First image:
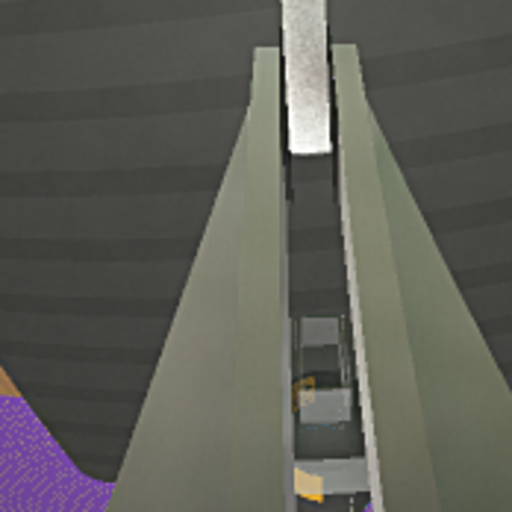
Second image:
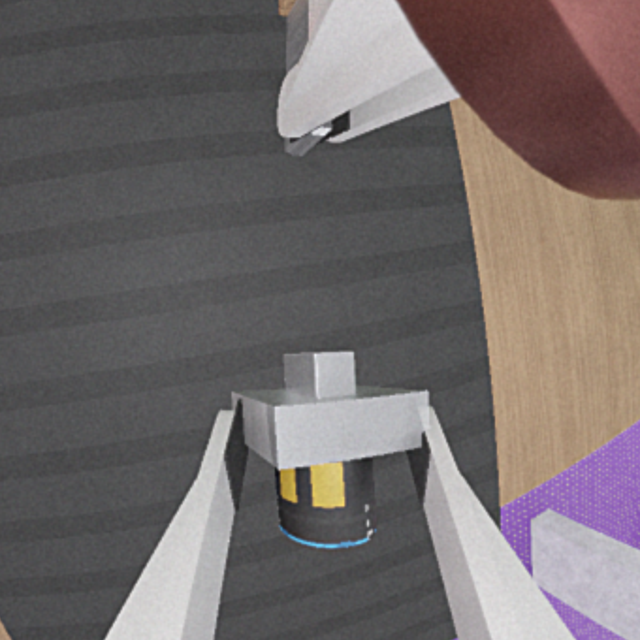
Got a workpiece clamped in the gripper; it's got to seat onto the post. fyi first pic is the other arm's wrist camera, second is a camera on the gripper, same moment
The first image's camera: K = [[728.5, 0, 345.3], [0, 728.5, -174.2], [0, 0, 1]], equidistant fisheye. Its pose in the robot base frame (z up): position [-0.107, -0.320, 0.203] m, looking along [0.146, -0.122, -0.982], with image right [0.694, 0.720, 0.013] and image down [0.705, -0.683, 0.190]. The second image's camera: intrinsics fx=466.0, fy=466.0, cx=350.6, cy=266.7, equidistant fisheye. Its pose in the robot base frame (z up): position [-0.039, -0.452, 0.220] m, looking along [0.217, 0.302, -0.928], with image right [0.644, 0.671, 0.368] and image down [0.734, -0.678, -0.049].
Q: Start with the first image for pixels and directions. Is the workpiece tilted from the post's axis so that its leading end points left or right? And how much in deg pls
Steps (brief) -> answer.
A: Leading end at x=321, y=350
50 mm back along its center line: x=326, y=460
If it were straight, that would be at x=328, y=448
The difference has a component of 3.7 px left
At about 3.44 px/mm, that's 3.7 / 3.44 = 1.1 mm
Its rear end leans asin(1.1 / 50) = 1° that way, so its leading end points right
=> right, 1 degree

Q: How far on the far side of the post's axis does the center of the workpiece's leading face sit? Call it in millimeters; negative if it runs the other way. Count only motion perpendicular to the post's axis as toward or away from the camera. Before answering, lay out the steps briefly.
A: The first image: leading end at x=321, y=350, post at x=309, y=128
The second image: leading end at x=315, y=352, post at x=307, y=145
Let g be the gap along the axis, d the offset away from the first image's camera, and s the offset to the right in the first image
s ≈ -0.2 mm
In the first image it looks 60.6 mm out along the axis: 0.85 g - 0.52 d = 60.6
In the second image it looks 63.8 mm out along the axis: 0.94 g + 0.33 d + 0.12 s = 63.8
Solving: g = 69.1 mm, d = -3.5 mm
=> -3.5

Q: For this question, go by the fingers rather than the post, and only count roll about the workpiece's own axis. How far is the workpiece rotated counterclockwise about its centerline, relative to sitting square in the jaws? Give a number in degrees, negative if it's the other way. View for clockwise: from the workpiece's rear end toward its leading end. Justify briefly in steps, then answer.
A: Across its leading end, its midline runs from x=296, y=351 to x=347, y=349
Square in the fingers, that would run from x=298, y=345 to x=346, y=355
So it's rolled about 22° clockwise
=> -22

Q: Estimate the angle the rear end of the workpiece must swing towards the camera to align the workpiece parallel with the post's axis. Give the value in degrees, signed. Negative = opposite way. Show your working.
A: Leading end at x=321, y=350
50 mm back along its center line: x=326, y=460
If it were straight, that would be at x=328, y=448
The difference has a component of 11.2 px towards the camera
At about 2.55 px/mm, that's 11.2 / 2.55 = 4.4 mm
Its rear end leans asin(4.4 / 50) = 5° that way, so its leading end points away from the camera
=> -5
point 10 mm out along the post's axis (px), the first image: x=311, y=165
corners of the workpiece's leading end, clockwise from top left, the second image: x=282, y=354, x=313, y=352, x=355, y=350, x=317, y=352
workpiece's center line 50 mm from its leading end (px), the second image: x=325, y=503
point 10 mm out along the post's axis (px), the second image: x=307, y=173
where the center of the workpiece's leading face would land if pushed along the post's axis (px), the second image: x=310, y=142
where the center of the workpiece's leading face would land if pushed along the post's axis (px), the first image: x=309, y=136

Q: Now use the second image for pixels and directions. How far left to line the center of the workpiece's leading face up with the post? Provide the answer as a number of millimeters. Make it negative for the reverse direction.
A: 0.9
